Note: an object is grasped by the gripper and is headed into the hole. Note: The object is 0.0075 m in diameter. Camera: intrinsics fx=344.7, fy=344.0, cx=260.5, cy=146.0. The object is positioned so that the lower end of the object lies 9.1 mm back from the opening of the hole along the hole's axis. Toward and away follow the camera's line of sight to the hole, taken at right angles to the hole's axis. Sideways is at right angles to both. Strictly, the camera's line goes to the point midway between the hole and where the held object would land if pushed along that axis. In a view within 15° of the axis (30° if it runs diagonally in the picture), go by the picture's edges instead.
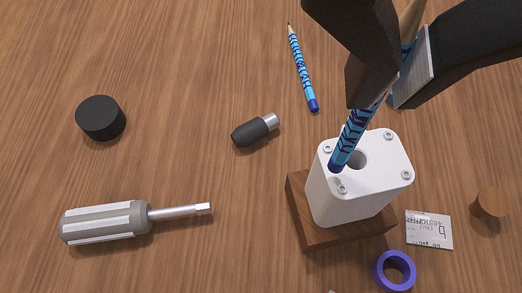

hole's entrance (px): (356, 159)
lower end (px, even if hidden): (334, 167)
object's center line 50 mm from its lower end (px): (363, 110)
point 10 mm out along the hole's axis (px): (361, 150)
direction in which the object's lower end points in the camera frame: [0.00, 0.44, 0.90]
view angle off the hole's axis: 28.3 degrees
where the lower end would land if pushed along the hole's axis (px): (331, 174)

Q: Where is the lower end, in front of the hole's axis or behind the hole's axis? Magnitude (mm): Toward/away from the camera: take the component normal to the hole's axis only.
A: in front, 14.0 mm

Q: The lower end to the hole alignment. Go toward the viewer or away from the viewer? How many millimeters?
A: away, 14.0 mm

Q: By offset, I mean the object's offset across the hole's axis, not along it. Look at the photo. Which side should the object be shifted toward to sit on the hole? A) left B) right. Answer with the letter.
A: B

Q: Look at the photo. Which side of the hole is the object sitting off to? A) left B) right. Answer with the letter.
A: A
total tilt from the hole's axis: 0.3 degrees
